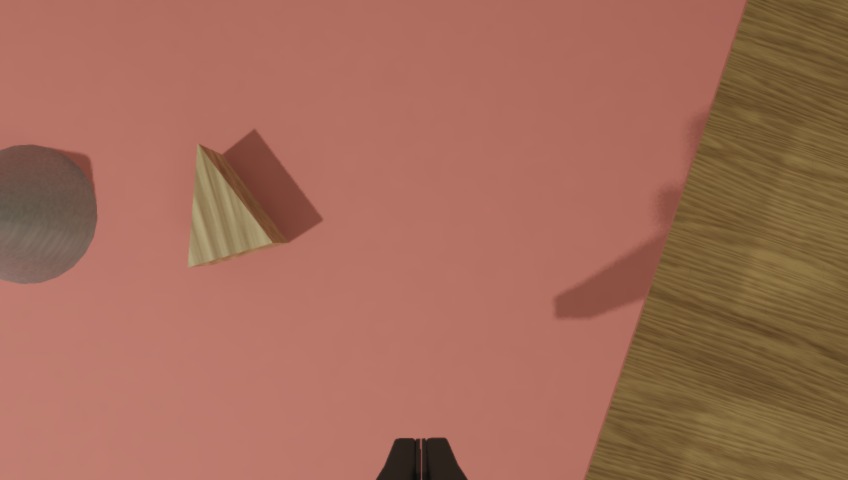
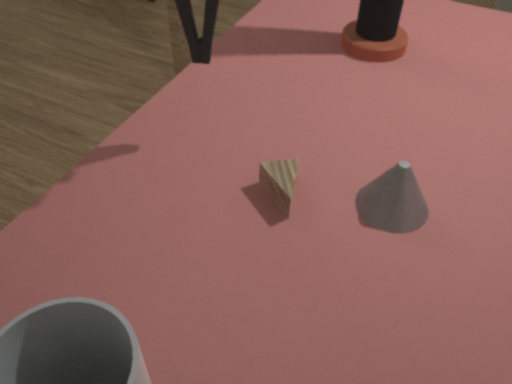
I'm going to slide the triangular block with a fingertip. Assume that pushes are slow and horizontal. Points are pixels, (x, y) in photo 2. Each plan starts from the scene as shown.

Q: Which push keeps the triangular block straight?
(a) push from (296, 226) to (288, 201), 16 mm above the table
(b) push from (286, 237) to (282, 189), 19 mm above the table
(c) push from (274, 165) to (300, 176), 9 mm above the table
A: (a)

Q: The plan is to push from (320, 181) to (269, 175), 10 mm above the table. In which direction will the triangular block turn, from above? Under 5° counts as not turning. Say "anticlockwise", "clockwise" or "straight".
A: anticlockwise

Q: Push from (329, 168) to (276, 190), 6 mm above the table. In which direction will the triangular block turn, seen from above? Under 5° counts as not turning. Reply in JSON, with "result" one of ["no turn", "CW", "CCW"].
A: {"result": "CCW"}

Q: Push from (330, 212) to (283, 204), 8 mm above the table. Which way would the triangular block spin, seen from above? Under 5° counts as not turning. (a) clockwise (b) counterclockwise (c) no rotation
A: a

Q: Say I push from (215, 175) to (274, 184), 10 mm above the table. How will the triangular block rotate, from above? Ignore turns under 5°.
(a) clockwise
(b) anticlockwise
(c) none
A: a

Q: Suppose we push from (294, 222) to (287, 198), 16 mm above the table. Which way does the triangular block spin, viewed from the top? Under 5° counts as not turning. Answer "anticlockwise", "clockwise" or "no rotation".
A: no rotation

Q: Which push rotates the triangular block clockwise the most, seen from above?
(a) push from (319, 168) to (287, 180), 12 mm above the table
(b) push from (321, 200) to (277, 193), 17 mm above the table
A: (b)
